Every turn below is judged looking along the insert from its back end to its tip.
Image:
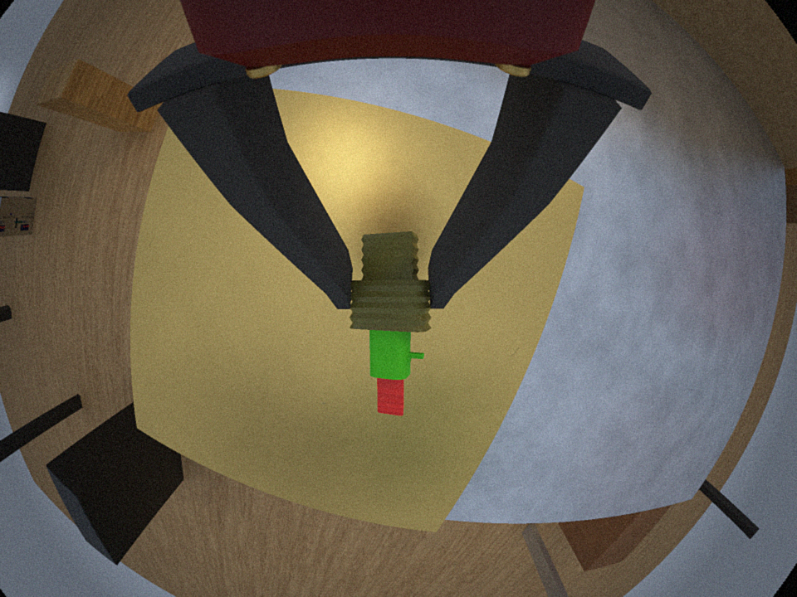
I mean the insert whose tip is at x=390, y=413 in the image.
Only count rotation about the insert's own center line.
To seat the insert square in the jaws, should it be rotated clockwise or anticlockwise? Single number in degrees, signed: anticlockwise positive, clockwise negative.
20
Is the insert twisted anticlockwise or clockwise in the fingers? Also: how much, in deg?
20 degrees clockwise
